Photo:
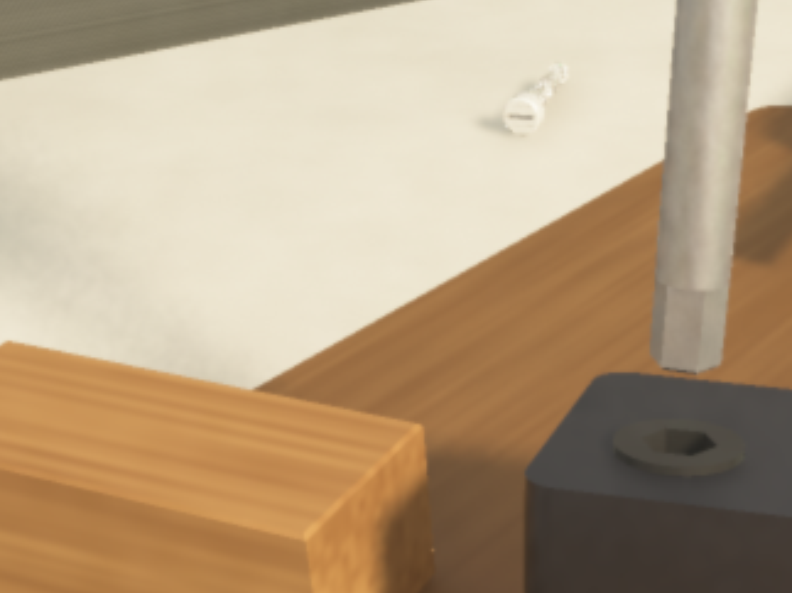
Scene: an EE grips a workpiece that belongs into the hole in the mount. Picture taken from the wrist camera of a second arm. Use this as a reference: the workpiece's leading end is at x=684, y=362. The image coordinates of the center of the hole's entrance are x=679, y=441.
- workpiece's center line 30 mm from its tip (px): x=708, y=96
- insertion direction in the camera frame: [-0.04, 0.91, 0.42]
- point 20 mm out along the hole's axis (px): x=688, y=274
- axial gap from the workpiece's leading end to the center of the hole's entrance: 9.7 mm
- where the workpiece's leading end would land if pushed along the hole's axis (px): x=680, y=441
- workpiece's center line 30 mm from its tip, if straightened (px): x=699, y=93
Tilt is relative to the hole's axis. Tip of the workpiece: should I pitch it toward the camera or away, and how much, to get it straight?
Toward, 3°
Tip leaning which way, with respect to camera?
Away from the camera.
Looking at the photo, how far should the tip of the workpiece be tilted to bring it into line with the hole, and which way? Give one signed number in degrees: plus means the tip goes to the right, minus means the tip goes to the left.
2°
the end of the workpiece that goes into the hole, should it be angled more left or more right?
right
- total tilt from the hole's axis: 3°
